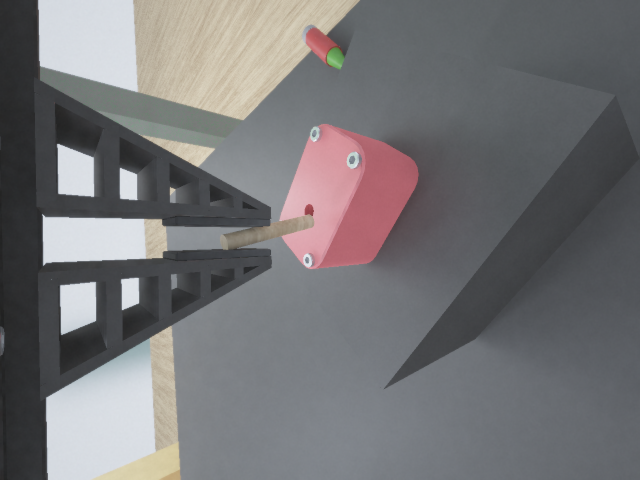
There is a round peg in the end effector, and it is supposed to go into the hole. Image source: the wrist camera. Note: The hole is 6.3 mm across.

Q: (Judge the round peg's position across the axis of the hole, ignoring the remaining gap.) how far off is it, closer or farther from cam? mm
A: closer, 9.1 mm
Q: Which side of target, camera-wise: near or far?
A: Near.
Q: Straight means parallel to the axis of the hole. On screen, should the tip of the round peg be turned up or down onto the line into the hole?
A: down
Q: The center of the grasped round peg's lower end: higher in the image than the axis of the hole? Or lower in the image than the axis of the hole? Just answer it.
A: lower
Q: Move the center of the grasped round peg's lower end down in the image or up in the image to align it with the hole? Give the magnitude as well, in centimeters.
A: 0.38 cm up
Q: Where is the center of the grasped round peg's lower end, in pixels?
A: (309, 221)
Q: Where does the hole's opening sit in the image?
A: (308, 211)
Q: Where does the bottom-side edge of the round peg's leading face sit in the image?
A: (310, 228)
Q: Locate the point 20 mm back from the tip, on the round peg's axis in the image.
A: (264, 232)
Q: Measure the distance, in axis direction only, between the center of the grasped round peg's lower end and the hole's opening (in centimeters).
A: 0.66
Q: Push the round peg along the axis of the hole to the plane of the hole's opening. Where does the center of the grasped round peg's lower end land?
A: (322, 221)
